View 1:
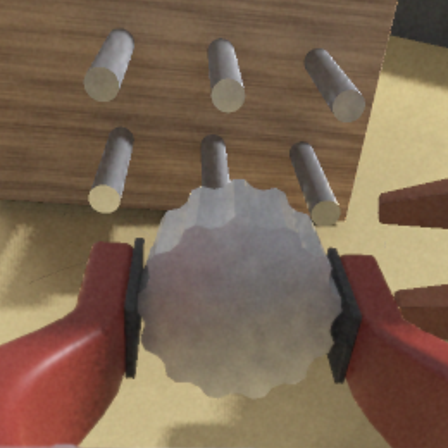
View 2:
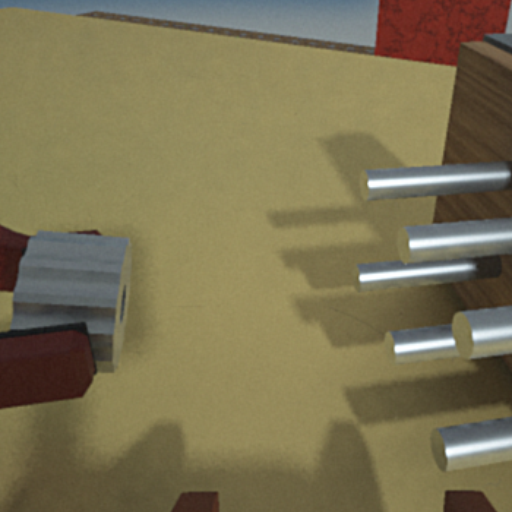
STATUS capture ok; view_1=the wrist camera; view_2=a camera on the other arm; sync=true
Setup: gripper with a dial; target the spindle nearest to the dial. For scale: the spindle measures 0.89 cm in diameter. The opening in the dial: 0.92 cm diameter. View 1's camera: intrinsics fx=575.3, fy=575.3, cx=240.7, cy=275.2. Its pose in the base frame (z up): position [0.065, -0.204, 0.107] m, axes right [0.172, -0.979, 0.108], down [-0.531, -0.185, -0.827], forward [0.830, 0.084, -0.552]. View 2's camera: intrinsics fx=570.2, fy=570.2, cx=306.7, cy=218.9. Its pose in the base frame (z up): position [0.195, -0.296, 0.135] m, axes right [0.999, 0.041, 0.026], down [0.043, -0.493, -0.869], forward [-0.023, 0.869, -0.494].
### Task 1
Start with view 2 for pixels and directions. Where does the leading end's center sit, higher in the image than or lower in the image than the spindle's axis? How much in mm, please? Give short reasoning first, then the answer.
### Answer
Leading end at (123, 304), spindle at (403, 245)
Gap along the axis ≈ 66.3 mm
Pushed straight on, it lands at (397, 276)
Its miss has a component of 30.5 px toward the bottom of the picture
Scale that way ≈ 4.09 px/mm
Offset = 30.5 / 4.09 = 7.5 mm
Answer: lower, 7.5 mm
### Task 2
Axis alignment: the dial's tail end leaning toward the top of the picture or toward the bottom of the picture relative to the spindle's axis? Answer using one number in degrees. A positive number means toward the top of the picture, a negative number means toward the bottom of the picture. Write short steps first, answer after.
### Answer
Leading end at (123, 304)
10 mm back along its center line: (76, 301)
If it were straight, that would be at (77, 309)
The difference has a component of 7.6 px toward the top of the picture
At about 4.46 px/mm, that's 7.6 / 4.46 = 1.7 mm
Its tail end leans asin(1.7 / 10) = 10° that way, so its leading end points toward the bottom of the picture
Answer: 10
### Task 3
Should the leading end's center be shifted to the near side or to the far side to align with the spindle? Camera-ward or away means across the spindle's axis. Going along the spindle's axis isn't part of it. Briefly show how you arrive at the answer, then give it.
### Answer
View 2: leading end at (123, 304), spindle at (403, 245)
View 1: leading end at (236, 263), spindle at (228, 95)
Let g be the gap along the axis, d the offset away from view 2's camera, and s the offset downward in view 2
s ≈ 7.5 mm
In view 2 it looks 64.4 mm out along the axis: 0.94 g + 0.34 d - 0.01 s = 64.4
In view 1 it looks -3.6 mm across the axis (right is positive): -0.94 d + 0.34 s = -3.6
Solving: g = 66.2 mm, d = 6.5 mm
Answer: near side
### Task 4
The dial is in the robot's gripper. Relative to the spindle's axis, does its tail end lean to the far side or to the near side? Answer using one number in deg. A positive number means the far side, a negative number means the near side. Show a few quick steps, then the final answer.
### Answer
If it were straight, the dial would be seen about 98° from end-on
It's seen about 95° from end-on
Its tail end leans 98 - 95 = 3° to the near side, so its leading end points to the far side
Answer: -3
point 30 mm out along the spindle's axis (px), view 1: (235, 136)
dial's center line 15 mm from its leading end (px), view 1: (237, 301)
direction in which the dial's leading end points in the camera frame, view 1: [-0.02, -0.41, 0.91]
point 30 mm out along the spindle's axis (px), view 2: (280, 256)
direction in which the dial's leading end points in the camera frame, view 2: [0.97, 0.10, 0.21]
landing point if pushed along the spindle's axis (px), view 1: (221, 131)
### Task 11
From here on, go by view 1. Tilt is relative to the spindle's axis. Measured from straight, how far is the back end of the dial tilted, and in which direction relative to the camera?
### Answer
10°, toward the camera
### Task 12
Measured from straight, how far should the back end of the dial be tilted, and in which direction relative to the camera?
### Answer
10°, away from the camera
